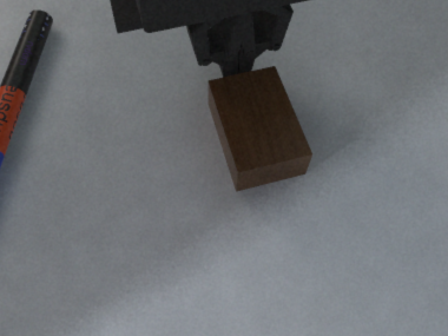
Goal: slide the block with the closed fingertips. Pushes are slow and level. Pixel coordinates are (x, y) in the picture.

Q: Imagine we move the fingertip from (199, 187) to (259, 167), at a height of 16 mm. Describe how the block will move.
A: It slides, and turns counterclockwise by about 30° (seen from above).
